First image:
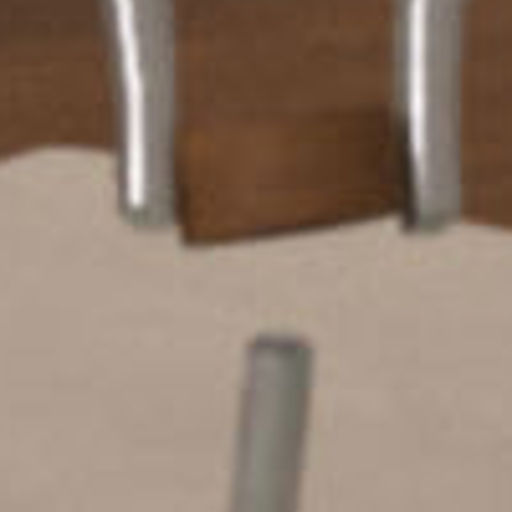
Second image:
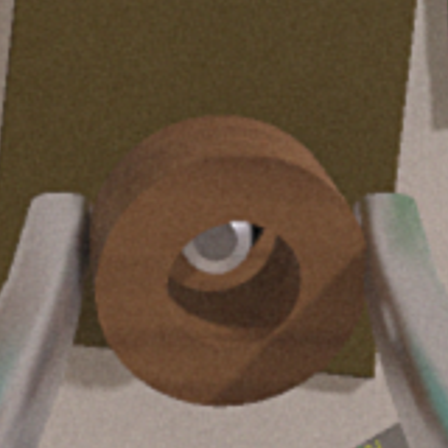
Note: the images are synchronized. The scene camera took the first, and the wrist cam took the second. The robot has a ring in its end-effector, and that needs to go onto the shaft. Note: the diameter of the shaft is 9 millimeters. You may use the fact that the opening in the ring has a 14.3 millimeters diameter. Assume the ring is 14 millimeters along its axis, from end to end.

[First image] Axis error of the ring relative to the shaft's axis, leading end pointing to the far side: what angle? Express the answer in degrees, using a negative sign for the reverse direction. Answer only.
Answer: -16
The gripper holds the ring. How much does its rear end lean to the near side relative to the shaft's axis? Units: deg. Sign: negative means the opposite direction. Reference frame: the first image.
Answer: -16
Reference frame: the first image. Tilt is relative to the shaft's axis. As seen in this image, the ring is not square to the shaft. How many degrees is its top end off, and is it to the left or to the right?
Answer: 15 degrees, to the left
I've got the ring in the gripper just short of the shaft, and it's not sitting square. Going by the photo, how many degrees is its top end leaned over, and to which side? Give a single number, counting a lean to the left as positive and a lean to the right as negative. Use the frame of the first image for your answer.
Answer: 15°
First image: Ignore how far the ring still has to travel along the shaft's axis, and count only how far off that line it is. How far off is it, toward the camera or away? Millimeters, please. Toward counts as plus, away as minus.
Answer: +2 mm
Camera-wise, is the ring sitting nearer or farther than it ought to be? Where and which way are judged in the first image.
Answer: nearer
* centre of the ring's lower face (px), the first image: (294, 230)
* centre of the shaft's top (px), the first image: (283, 334)
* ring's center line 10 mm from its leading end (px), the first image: (282, 152)
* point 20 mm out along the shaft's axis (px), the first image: (299, 182)
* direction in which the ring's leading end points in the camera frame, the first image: [0.16, 0.99, 0.01]
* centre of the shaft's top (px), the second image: (215, 239)
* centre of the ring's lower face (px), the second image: (215, 235)
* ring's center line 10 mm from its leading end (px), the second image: (229, 271)
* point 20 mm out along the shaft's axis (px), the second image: (209, 253)
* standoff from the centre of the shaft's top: 14 mm
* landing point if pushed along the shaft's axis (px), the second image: (218, 226)
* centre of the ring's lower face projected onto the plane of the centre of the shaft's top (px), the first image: (282, 338)
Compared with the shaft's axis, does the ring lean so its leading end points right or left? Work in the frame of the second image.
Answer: left
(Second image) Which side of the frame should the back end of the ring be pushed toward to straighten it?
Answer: Left
